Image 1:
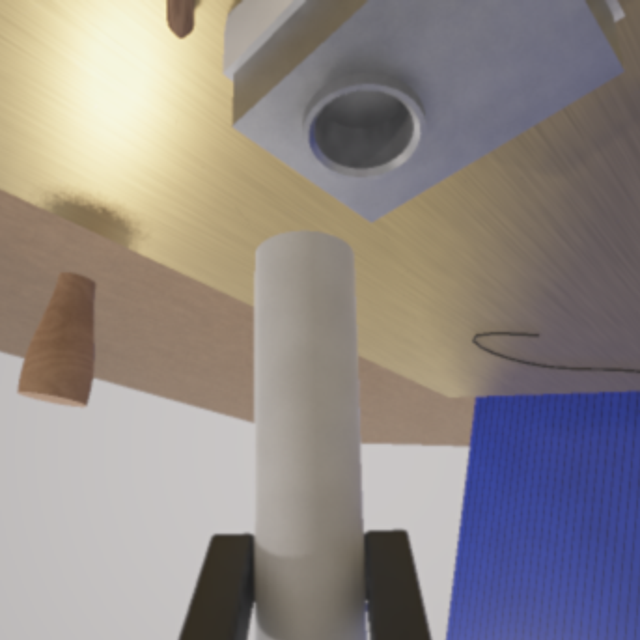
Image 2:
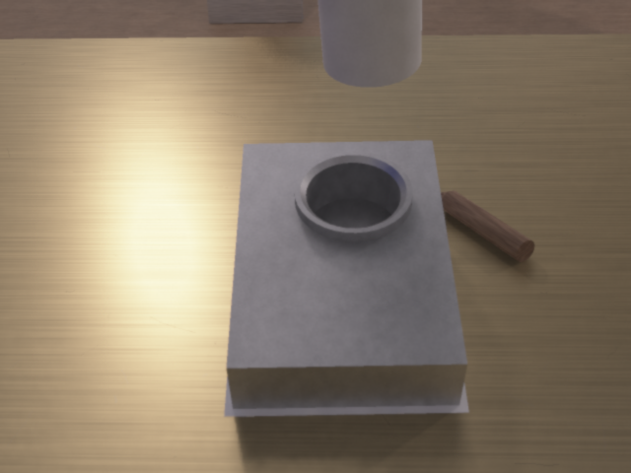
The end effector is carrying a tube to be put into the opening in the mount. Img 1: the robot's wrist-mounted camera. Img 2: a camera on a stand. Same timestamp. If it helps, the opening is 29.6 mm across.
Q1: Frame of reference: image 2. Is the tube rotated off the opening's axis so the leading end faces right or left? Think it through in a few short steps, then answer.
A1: Leading end at (372, 59)
10 mm back along its center line: (370, 29)
If it were straight, that would be at (373, 30)
The difference has a component of 2.3 px left
At about 3.47 px/mm, that's 2.3 / 3.47 = 0.7 mm
Its back end leans asin(0.7 / 10) = 4° that way, so its leading end points right
So: Right
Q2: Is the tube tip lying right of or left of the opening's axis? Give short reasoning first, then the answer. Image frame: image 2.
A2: Leading end at (372, 59), opening at (353, 190)
Gap along the axis ≈ 34.4 mm
Pushed straight in, it lands at (369, 148)
Its miss has a component of 14.5 px right
Scale that way ≈ 3.15 px/mm
Offset = 14.5 / 3.15 = 4.6 mm
So: Right
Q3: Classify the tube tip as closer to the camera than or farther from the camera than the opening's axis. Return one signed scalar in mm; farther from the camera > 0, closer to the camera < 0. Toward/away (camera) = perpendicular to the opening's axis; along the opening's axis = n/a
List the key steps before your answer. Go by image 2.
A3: Image 2: leading end at (372, 59), opening at (353, 190)
Image 1: leading end at (305, 258), opening at (364, 137)
Let g be the gap along the axis, d the offset away from image 2's camera, and s the offset to the right in image 2
s ≈ 4.6 mm
In image 2 it looks 38.7 mm out along the axis: 0.73 g + 0.69 d - 0.01 s = 38.7
In image 1 it looks -19.0 mm across the axis (right is positive): -0.81 d - 0.58 s = -19.0
Solving: g = 34.0 mm, d = 20.2 mm
So: 20.2
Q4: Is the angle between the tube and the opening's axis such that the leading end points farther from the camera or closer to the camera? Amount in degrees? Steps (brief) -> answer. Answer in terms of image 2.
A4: Leading end at (372, 59)
10 mm back along its center line: (370, 29)
If it were straight, that would be at (373, 30)
The difference has a component of 1.0 px farther from the camera
At about 1.94 px/mm, that's 1.0 / 1.94 = 0.5 mm
Its back end leans asin(0.5 / 10) = 3° that way, so its leading end points closer to the camera
So: 3 degrees closer
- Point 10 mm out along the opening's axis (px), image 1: (365, 165)
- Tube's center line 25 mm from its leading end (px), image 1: (306, 338)
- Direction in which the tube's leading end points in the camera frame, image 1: [-0.03, -0.98, 0.20]
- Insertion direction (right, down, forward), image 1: [-0.03, -0.96, 0.28]
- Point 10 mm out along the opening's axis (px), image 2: (353, 166)
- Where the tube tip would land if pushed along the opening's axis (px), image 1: (304, 161)
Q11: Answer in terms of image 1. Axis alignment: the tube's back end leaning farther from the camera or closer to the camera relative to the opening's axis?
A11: Farther
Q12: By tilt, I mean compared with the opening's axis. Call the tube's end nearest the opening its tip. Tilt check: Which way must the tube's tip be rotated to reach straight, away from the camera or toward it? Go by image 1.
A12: The tip must be rotated 5° away from the camera.
